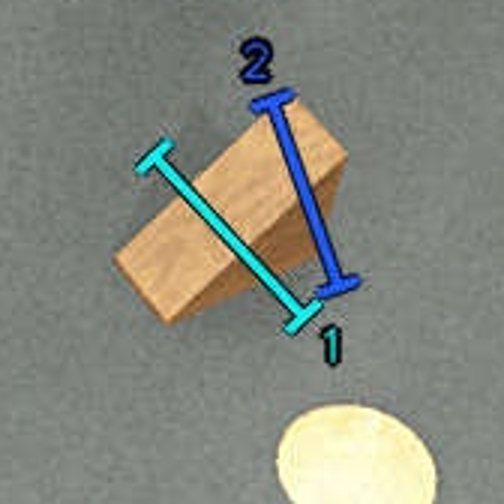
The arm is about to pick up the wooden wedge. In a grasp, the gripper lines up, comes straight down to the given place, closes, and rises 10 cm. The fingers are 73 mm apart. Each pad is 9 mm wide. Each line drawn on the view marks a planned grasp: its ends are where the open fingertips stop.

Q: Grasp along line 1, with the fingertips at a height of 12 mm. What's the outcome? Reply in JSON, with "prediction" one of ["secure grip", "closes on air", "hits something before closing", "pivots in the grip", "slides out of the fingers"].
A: {"prediction": "secure grip"}
